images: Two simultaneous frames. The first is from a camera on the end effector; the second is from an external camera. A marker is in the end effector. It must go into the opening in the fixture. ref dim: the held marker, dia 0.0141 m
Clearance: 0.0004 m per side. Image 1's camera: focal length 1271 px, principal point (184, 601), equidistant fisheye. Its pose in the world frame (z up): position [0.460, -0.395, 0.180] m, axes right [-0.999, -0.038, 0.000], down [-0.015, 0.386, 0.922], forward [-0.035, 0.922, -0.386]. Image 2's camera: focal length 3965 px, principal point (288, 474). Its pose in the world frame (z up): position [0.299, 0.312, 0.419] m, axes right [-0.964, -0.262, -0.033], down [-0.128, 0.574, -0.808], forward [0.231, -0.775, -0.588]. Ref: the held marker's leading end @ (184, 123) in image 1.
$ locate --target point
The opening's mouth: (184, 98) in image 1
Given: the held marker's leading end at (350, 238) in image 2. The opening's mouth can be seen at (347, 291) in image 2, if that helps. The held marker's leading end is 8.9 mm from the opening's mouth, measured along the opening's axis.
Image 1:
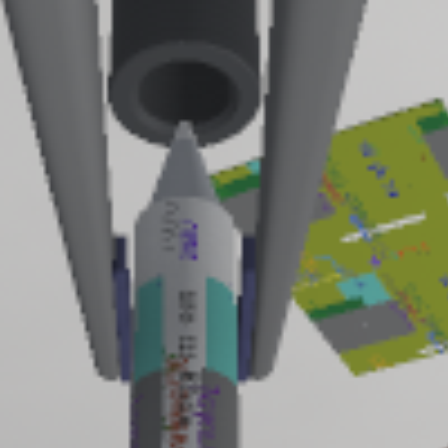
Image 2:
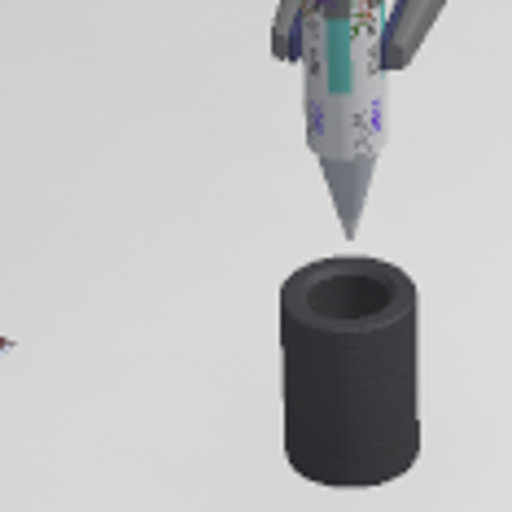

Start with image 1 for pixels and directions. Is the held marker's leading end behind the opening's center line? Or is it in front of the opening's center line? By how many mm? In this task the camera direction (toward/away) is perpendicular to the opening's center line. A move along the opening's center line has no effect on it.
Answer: in front, 4 mm

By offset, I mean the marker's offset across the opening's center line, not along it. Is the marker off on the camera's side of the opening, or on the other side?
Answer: the camera's side

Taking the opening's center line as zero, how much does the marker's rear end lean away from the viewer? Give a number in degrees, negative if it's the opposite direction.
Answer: +1
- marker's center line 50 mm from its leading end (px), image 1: (184, 405)
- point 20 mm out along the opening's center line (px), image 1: (184, 192)
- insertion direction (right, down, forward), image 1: [0.00, -0.92, 0.39]
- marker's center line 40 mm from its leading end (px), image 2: (343, 41)
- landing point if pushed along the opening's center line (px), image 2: (351, 280)
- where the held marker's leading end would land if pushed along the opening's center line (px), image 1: (184, 83)
